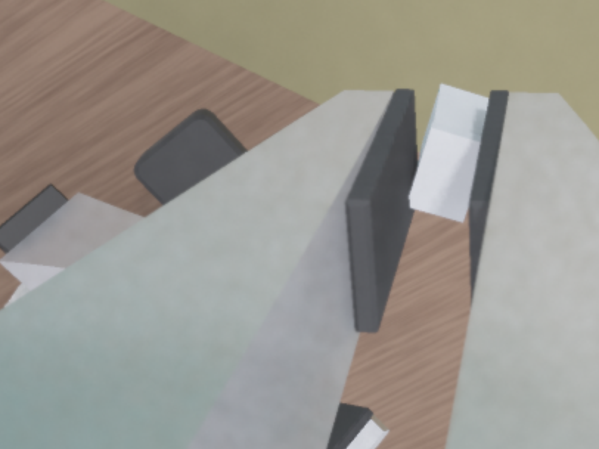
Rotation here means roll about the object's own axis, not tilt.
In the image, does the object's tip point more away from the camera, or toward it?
Away

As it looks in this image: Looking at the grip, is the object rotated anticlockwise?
No

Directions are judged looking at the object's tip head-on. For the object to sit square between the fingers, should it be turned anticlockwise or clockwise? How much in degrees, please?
18° clockwise

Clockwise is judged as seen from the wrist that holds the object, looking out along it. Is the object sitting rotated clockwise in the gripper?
Yes

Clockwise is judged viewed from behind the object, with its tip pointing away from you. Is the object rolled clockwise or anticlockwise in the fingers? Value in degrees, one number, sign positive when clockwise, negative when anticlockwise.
18
